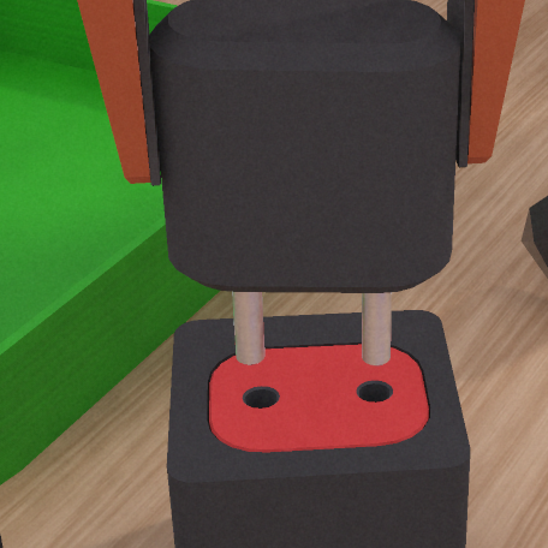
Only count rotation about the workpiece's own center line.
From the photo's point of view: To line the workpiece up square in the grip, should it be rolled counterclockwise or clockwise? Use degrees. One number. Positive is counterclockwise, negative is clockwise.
8
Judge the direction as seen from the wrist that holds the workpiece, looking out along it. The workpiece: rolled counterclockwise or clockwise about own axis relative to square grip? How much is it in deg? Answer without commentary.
8° clockwise
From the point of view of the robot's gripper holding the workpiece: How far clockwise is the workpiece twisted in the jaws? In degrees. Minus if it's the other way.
8
